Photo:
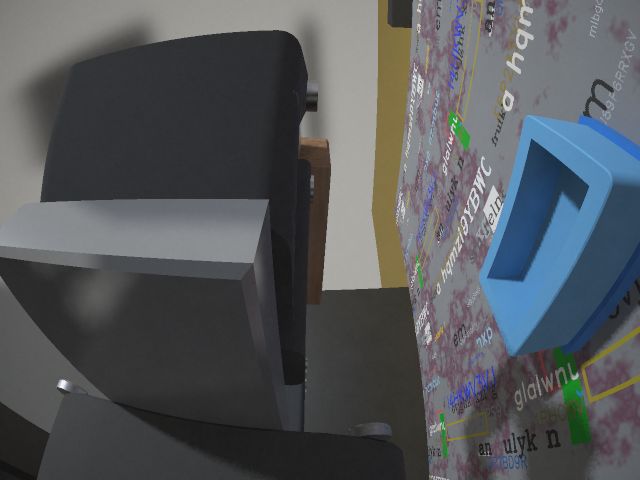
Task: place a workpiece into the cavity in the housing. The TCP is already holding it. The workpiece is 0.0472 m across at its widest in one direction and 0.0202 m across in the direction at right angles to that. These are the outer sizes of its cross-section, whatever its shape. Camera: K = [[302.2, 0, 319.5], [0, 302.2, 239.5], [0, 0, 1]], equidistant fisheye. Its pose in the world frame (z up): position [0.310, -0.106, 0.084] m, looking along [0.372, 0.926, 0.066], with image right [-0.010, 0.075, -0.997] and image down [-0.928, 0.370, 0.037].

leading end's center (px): (324, 226)
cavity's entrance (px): (527, 244)
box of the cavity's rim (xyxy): [486, 138, 589, 336]
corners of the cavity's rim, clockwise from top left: (531, 138), (589, 186), (511, 336), (486, 278)
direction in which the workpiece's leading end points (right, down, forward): [1.00, 0.03, 0.04]
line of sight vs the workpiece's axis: 87°
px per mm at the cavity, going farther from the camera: 2.0
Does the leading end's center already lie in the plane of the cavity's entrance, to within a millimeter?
no
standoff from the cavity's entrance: 56.0 mm
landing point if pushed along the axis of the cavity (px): (498, 221)
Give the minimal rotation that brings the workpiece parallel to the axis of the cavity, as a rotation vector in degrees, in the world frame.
[-7, -2, 0]
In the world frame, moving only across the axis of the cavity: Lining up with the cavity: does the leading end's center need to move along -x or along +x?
-x
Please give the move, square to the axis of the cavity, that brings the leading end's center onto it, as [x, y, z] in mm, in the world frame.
[-12.8, -12.5, 0.0]
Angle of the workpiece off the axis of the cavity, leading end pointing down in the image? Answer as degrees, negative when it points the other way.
4
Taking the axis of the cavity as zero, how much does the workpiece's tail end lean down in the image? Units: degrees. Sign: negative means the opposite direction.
-4
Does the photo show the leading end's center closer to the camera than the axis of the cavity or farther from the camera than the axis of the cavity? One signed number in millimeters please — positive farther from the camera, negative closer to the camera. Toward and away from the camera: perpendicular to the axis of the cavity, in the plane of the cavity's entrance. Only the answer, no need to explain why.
16.4
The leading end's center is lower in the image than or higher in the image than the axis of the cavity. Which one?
higher
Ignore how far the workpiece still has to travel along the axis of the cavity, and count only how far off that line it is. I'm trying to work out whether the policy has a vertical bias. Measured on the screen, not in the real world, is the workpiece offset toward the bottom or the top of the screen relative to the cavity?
Top
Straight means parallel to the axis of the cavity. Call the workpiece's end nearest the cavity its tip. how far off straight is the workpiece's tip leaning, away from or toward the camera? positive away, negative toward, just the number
+6°
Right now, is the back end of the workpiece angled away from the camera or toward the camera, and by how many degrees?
Toward the camera, 6 degrees
